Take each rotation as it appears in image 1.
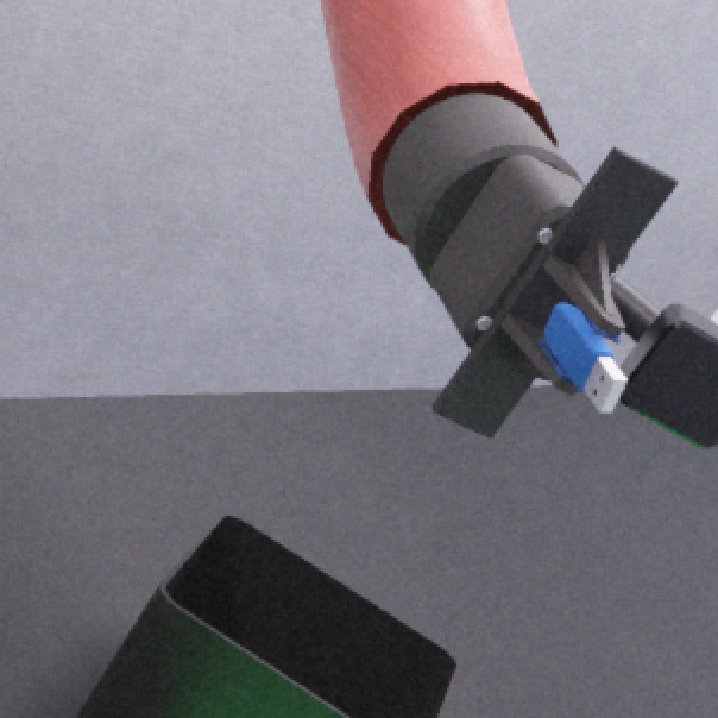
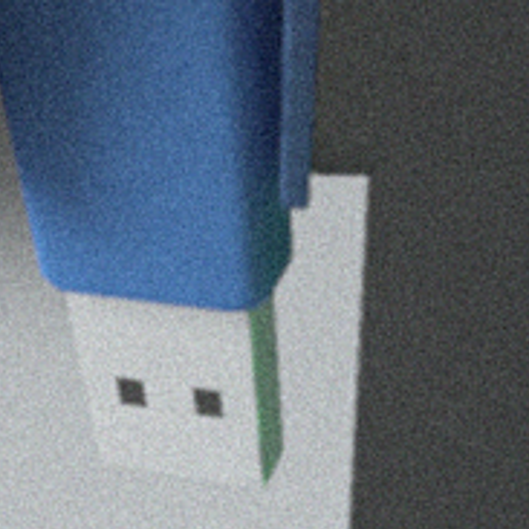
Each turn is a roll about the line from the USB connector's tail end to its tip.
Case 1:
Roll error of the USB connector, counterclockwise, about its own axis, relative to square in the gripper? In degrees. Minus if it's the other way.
+19
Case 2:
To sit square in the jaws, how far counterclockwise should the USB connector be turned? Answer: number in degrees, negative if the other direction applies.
-19
